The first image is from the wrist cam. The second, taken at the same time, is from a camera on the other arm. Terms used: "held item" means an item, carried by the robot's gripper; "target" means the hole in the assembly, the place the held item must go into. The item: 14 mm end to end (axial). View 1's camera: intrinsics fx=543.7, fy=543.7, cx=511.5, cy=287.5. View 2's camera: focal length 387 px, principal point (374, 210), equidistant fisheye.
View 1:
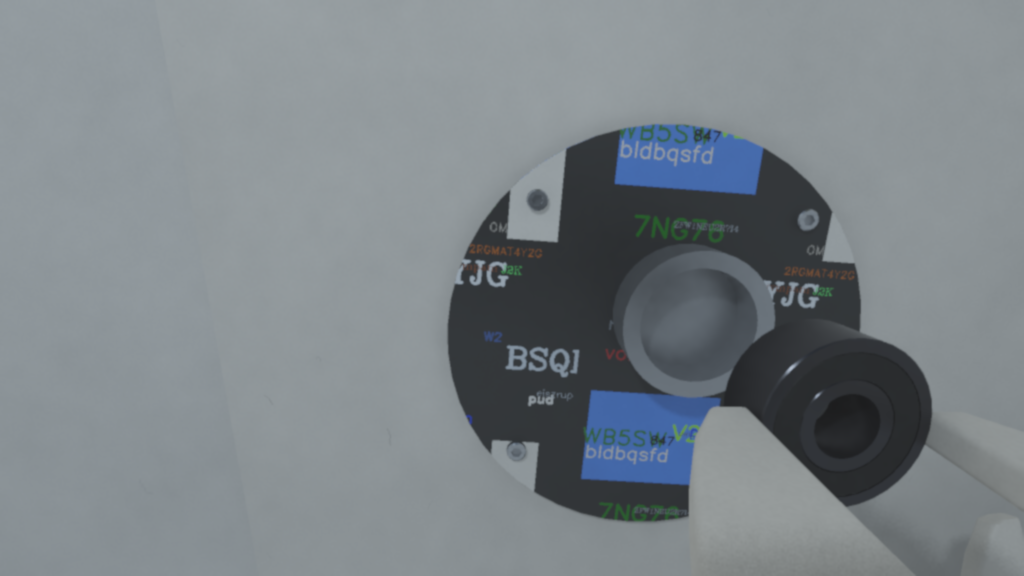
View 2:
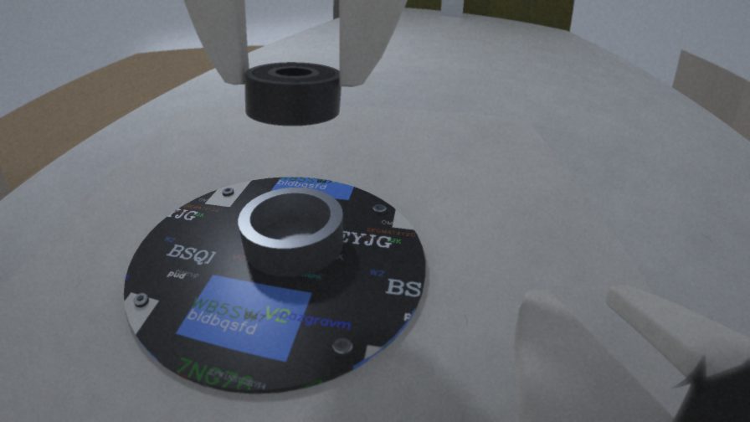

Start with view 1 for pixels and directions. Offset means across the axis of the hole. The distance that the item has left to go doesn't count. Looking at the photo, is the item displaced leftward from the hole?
No
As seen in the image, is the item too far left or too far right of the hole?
Too far right
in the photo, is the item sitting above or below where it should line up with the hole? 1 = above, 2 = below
2
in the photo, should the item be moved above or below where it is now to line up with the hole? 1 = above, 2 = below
1
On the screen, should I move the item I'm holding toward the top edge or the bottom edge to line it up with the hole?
top
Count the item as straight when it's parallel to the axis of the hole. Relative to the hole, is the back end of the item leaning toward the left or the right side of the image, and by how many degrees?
Toward the right side, 4 degrees
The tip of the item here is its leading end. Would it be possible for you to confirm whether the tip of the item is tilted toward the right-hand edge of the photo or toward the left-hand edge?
It is tilted toward the left-hand edge.
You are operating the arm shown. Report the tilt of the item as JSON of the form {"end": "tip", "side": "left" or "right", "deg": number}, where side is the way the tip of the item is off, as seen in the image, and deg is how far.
{"end": "tip", "side": "left", "deg": 4}
